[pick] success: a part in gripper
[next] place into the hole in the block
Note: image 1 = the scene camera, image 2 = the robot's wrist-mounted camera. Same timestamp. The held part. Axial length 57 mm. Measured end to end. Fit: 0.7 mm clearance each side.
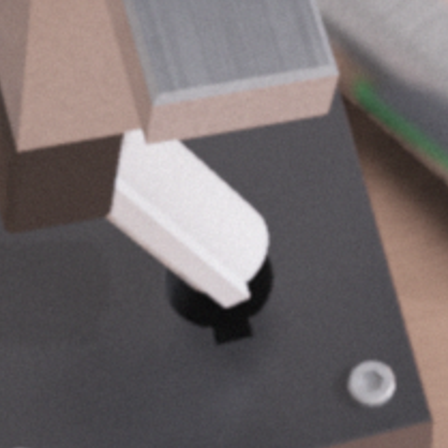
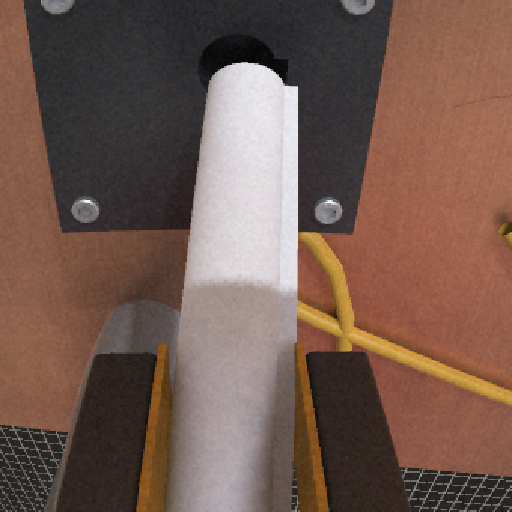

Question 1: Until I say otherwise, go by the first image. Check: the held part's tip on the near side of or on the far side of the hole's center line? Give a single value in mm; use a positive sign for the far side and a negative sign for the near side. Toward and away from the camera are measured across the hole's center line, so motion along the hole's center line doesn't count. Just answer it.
-1.0
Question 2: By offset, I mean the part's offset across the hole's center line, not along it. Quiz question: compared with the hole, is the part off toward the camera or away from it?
Toward it
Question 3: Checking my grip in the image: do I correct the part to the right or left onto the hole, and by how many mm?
Left, 0.8 mm
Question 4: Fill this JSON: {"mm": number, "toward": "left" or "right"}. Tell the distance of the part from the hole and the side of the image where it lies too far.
{"mm": 0.8, "toward": "right"}
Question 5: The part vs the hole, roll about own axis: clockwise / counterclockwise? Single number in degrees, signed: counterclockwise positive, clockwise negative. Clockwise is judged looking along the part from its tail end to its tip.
+1
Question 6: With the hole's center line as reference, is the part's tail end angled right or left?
left
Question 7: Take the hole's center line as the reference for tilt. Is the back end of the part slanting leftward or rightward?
It slants leftward.
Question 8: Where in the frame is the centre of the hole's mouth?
(218, 278)
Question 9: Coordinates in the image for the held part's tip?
(221, 246)
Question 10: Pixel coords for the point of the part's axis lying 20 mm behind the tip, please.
(140, 177)
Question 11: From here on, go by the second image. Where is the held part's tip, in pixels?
(246, 91)
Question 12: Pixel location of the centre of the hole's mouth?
(237, 70)
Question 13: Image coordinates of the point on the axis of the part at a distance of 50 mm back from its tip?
(220, 463)
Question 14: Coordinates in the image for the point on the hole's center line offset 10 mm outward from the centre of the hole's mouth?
(238, 93)
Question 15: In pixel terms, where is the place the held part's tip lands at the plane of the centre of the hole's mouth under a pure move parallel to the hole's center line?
(244, 66)
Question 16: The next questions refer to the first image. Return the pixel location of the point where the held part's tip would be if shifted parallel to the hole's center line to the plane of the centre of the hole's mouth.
(227, 286)
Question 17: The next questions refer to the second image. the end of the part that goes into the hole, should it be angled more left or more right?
left
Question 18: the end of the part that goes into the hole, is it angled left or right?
right
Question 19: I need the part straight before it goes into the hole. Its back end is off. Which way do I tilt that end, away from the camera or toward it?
Toward the camera.
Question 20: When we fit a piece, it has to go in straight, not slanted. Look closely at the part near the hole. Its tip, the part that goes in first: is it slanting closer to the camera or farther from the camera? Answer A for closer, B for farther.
A
